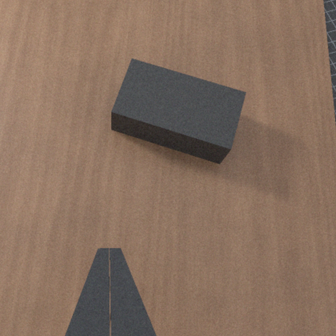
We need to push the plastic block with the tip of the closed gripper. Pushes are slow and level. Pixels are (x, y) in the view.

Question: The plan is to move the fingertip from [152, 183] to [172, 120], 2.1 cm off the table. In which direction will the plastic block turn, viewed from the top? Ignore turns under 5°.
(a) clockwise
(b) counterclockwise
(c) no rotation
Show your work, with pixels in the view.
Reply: In the view, it goes mostly up.
The center of mass is at [176, 111]. Projected to the push's height, it's at [177, 106].
The push's line passes through the center of mass.
Pushing up, through the center of mass, slides it with almost no turn.
Answer: c
